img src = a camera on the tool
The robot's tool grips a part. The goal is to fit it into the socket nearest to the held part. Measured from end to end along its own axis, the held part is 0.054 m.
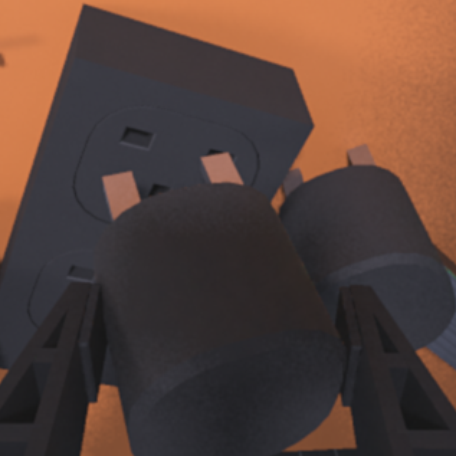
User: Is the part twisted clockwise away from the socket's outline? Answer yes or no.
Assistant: No

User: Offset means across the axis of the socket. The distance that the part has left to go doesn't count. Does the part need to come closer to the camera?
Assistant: No.

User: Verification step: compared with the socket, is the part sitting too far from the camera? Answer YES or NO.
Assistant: NO

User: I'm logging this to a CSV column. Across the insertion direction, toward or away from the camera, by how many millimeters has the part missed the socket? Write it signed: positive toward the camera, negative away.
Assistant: 8

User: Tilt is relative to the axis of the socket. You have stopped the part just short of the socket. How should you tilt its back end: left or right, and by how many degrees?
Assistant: Left, 12°

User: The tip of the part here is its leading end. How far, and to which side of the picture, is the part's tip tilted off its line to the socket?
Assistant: 12° to the left

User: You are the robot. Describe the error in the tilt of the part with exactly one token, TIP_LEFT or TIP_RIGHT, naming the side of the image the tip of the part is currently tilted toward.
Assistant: TIP_LEFT

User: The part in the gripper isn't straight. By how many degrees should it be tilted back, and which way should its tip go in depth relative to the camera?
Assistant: 5°, tip away from the camera

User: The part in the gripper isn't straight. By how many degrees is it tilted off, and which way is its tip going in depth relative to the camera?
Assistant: 5°, tip toward the camera

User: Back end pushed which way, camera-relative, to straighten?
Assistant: Toward the camera.
